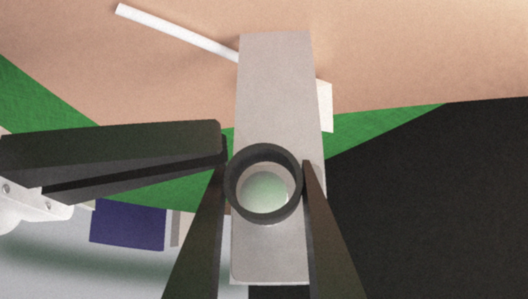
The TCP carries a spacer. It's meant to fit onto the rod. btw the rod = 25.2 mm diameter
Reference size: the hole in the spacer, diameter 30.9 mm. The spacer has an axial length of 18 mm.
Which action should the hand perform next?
It's lined up and straight, so guide it straight on.
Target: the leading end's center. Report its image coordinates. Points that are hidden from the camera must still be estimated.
[265, 189]
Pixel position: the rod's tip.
[263, 193]
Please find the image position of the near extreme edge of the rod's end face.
[271, 215]
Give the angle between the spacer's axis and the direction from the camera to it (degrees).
16
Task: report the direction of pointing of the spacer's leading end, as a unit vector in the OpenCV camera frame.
[0.09, 0.39, 0.92]
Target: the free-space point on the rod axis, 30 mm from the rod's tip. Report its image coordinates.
[256, 176]
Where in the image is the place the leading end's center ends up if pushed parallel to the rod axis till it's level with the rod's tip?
[266, 191]
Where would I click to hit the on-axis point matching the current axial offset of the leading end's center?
[262, 191]
